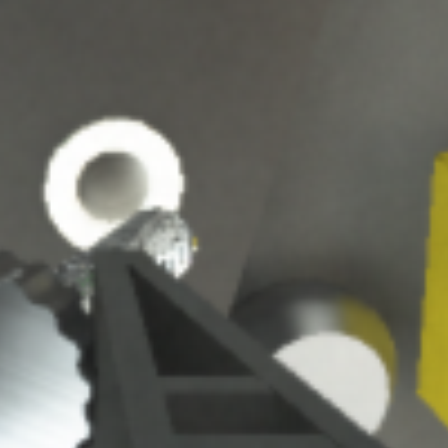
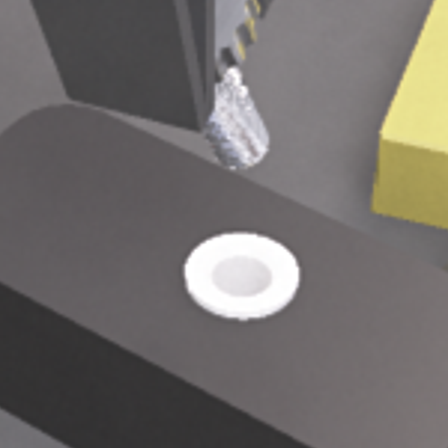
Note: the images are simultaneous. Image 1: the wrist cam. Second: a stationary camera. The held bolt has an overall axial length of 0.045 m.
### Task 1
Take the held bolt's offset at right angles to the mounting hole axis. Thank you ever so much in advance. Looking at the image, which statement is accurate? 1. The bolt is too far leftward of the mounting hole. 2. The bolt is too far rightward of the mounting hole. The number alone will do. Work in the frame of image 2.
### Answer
1
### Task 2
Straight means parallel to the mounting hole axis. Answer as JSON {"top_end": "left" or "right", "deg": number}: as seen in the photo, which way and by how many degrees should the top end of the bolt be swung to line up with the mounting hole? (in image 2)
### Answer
{"top_end": "right", "deg": 12}
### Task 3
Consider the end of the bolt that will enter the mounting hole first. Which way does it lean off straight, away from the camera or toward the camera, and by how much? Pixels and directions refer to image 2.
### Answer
Away from the camera, 29°
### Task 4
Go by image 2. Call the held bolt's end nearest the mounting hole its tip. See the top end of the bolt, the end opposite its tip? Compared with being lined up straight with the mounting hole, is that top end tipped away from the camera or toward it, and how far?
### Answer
Toward the camera, 29 degrees.
